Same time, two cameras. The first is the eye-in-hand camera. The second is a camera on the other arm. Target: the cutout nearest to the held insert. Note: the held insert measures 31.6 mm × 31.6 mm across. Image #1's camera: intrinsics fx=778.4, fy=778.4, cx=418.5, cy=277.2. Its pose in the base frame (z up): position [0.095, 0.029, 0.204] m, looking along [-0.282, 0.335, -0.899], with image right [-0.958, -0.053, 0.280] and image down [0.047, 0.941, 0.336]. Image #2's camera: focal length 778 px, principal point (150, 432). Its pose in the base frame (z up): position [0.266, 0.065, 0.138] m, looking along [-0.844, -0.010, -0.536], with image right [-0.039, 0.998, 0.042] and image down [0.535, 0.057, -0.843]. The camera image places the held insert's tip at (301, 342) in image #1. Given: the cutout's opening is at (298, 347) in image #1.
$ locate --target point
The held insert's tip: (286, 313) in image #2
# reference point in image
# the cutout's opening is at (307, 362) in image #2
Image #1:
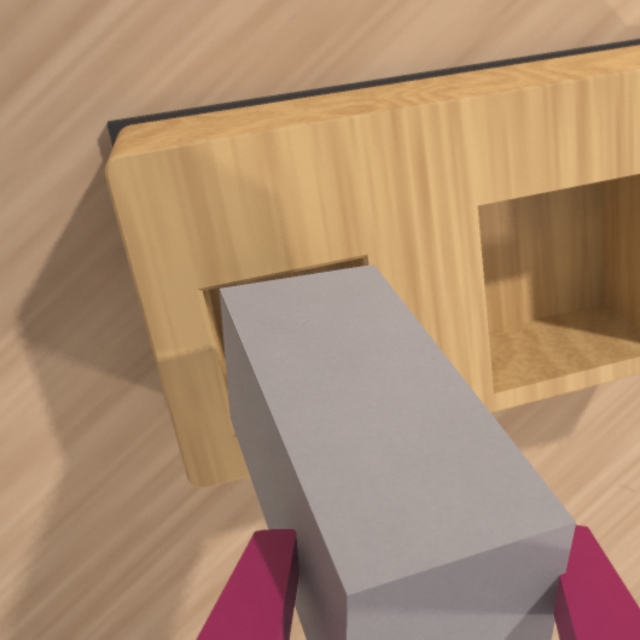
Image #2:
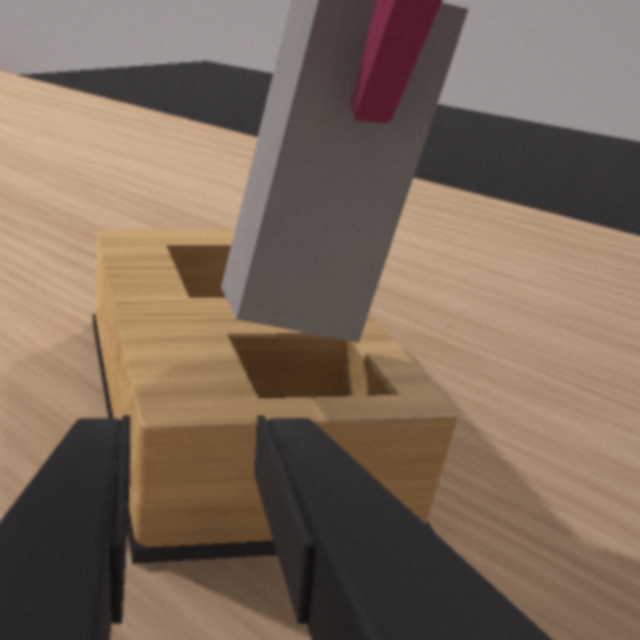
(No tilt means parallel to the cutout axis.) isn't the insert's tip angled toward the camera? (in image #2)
yes
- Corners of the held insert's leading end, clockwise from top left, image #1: (219, 288), (374, 264), (370, 387), (230, 417)
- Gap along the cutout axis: 15.0 mm
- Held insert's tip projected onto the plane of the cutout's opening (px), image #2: (278, 363)
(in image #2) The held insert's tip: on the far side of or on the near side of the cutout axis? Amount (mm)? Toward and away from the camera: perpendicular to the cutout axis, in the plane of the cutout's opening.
3.1 mm to the near side
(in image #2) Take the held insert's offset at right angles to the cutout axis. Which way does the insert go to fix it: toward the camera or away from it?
Away from the camera, 3.1 mm.
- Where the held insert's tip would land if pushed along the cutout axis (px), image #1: (291, 314)
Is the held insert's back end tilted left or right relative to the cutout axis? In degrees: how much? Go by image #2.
7.1 degrees right
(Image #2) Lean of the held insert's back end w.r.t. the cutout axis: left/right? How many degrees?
7.1 degrees right
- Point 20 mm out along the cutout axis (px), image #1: (312, 387)
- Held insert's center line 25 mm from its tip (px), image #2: (312, 218)
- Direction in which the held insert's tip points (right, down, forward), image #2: [-0.20, 0.89, 0.41]
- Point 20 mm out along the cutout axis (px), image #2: (319, 294)
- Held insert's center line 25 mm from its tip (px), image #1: (339, 414)
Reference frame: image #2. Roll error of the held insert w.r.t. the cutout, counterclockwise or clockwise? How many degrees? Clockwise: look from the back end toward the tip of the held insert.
6.6 degrees clockwise
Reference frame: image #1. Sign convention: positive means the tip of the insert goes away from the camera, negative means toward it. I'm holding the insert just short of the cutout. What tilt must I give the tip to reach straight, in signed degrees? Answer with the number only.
10.8
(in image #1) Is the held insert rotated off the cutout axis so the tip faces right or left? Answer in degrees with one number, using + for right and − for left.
-5.1
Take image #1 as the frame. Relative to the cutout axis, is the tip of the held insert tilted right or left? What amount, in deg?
5.1 degrees left
